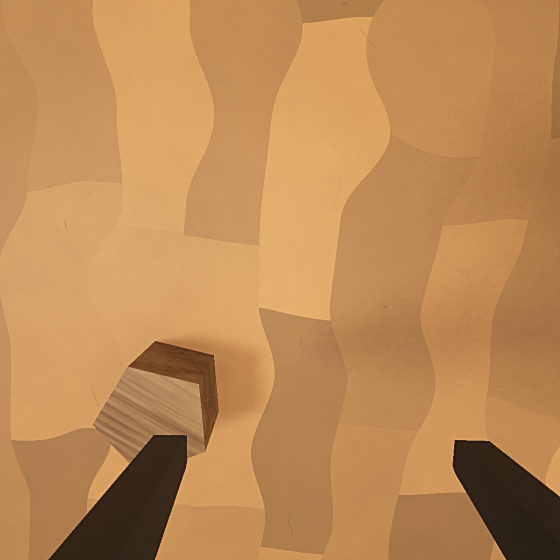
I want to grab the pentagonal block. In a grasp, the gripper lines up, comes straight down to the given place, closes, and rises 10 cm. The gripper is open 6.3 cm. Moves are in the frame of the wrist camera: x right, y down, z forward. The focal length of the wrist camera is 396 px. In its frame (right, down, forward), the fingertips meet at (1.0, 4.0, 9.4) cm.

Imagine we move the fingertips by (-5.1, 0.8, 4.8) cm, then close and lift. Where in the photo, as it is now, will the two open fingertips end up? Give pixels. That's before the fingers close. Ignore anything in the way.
(75, 414) and (251, 417)

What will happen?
It's held firmly, and lifts cleanly.
